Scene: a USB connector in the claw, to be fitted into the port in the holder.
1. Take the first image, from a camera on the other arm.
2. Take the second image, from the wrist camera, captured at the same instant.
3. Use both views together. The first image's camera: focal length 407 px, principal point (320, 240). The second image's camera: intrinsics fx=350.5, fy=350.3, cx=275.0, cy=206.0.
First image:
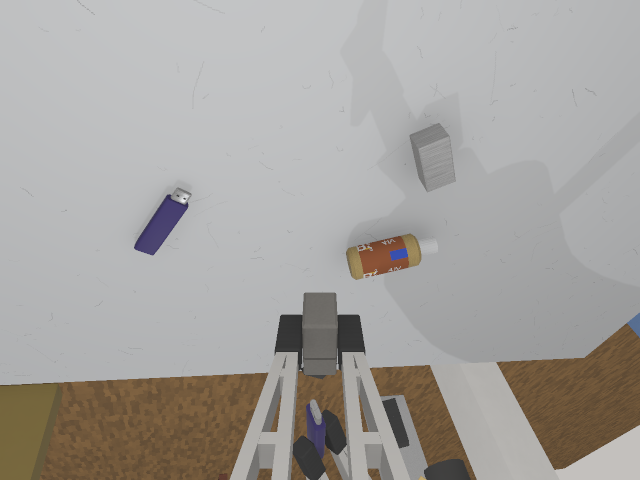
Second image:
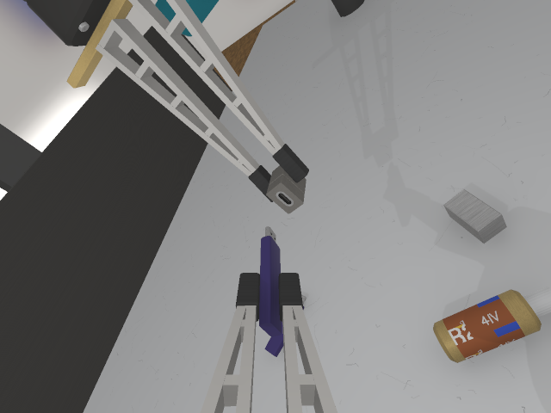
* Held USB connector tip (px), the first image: (315, 408)
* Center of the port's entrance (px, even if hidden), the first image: (319, 355)
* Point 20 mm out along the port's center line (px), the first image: (319, 389)
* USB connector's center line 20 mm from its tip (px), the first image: (315, 426)
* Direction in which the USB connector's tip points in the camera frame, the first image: [0.01, -0.70, -0.72]
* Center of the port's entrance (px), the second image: (284, 198)
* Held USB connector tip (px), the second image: (270, 231)
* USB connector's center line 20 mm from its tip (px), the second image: (270, 267)
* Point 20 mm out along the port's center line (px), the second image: (280, 222)
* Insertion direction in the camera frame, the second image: [0.13, -0.60, 0.79]
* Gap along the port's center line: 28.2 mm
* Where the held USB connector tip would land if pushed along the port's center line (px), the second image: (278, 196)
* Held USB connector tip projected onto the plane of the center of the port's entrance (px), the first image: (315, 362)
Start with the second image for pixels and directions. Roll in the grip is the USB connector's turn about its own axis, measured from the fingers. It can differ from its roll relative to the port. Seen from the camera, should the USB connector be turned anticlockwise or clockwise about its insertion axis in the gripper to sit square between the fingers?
Clockwise
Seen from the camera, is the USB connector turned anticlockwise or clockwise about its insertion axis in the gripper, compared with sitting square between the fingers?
Anticlockwise
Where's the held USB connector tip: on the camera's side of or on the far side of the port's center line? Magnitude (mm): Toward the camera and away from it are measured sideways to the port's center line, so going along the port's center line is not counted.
0.5 mm to the camera's side
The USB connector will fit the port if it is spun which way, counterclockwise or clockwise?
counterclockwise
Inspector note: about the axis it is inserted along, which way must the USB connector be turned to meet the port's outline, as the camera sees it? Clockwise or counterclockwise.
counterclockwise
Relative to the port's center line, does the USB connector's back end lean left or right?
Right
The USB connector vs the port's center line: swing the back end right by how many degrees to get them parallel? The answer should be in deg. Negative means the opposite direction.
-9
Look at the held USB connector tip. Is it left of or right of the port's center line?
Left
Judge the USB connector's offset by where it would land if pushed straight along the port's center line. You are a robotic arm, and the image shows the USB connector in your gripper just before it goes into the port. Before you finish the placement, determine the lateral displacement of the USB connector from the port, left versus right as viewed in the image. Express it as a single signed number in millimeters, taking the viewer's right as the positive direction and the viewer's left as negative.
-3.6 mm
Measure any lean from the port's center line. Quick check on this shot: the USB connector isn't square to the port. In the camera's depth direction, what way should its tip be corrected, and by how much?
Away from the camera, 7°
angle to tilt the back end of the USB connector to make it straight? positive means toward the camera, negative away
+7°
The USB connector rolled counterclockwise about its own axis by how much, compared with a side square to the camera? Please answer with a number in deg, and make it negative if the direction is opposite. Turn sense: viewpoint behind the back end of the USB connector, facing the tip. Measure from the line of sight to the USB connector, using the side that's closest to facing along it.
25
